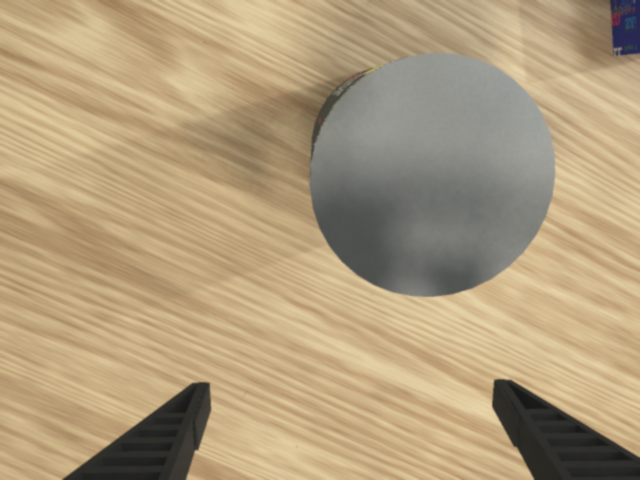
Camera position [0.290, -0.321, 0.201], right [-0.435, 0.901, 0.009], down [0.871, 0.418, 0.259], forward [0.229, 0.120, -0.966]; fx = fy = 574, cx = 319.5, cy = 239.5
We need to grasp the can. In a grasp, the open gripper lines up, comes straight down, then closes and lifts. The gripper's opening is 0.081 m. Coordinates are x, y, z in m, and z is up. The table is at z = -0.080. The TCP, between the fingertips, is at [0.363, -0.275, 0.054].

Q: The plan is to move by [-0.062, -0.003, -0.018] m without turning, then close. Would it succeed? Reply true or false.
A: false

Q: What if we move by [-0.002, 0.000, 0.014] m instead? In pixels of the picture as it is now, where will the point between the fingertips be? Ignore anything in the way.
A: [357, 417]

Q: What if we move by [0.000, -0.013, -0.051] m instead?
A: [311, 309]
